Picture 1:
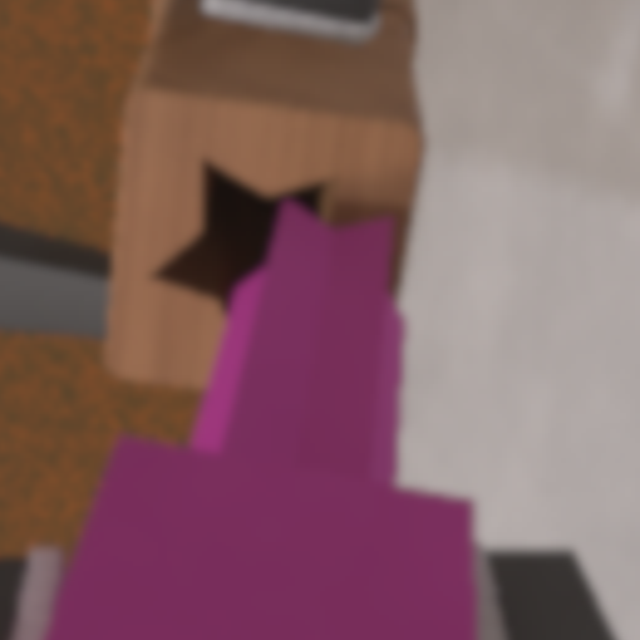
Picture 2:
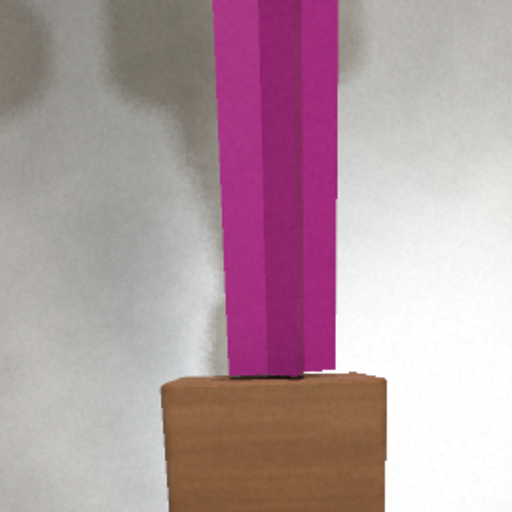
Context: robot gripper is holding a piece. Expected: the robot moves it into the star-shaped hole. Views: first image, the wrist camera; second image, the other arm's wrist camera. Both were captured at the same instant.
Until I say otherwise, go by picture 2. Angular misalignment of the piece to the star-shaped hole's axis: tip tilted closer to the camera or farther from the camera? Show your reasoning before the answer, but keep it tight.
Tip at [277, 371]
50 mm back along its center line: [270, 9]
If it were straight, that would be at [269, 18]
The difference has a component of 9.0 px closer to the camera
At about 3.21 px/mm, that's 9.0 / 3.21 = 2.8 mm
Its back end leans asin(2.8 / 50) = 3° that way, so its tip points farther from the camera
So: farther
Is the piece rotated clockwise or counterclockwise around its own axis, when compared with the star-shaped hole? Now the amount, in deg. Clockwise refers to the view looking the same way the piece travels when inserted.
2° clockwise
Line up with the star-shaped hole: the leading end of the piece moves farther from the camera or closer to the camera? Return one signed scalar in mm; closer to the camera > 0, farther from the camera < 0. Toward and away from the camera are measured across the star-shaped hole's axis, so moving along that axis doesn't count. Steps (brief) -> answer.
Picture 2: tip at [277, 371], star-shaped hole at [272, 377]
Picture 1: tip at [325, 278], star-shaped hole at [260, 257]
Let g be the gap along the axis, d the offset away from picture 2's camera, and s the offset to the right in picture 2
s ≈ 0.9 mm
In picture 2 it looks 0.9 mm out along the axis: 1.0 g + 0.04 d = 0.9
In picture 1 it looks 7.1 mm across the axis (right is positive): 1.0 d - 0.05 s = 7.1
Solving: g = 0.6 mm, d = 7.1 mm
So: 7.1
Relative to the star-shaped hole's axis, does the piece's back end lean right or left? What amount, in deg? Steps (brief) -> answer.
Tip at [277, 371]
50 mm back along its center line: [270, 9]
If it were straight, that would be at [269, 18]
The difference has a component of 0.9 px right
At about 6.91 px/mm, that's 0.9 / 6.91 = 0.1 mm
Its back end leans asin(0.1 / 50) = 0° that way
So: 0°
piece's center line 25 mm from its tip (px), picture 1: [310, 370]
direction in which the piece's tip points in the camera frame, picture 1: [0.09, -0.51, 0.86]
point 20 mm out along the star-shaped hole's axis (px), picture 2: [268, 239]
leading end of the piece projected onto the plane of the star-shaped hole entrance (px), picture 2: [277, 375]
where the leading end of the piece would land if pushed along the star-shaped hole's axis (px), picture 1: [325, 276]
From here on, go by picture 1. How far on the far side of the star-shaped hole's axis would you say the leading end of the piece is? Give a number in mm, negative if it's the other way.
1.7
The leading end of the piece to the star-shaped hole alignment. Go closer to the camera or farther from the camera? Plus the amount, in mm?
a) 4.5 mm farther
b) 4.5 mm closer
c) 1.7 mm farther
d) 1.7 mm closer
d
